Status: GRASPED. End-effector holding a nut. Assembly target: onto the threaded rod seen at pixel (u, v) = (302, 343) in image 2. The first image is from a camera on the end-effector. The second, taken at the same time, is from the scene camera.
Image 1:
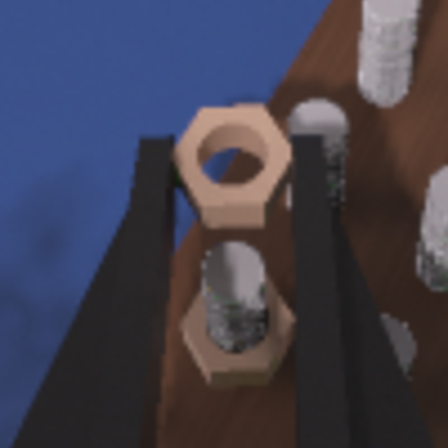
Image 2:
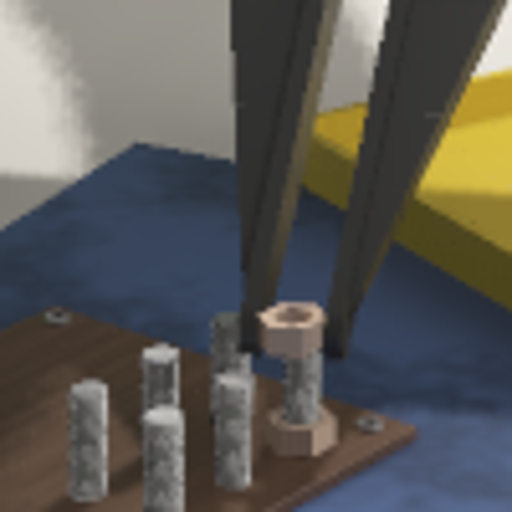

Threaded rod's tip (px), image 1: [232, 270]
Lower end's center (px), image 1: [233, 179]
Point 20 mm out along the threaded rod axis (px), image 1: [221, 173]
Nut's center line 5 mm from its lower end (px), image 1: [232, 154]
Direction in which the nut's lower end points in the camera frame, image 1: [-0.05, 0.59, 0.80]
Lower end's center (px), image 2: [292, 345]
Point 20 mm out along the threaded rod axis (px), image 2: [304, 229]
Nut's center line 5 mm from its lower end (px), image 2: [292, 316]
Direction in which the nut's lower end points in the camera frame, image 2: [-0.05, 0.97, 0.25]
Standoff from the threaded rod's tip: 3 mm
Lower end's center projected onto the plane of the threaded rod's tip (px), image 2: [292, 362]
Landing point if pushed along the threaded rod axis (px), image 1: [235, 193]
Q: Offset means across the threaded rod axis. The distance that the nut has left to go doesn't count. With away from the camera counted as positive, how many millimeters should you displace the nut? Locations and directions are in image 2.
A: 7 mm
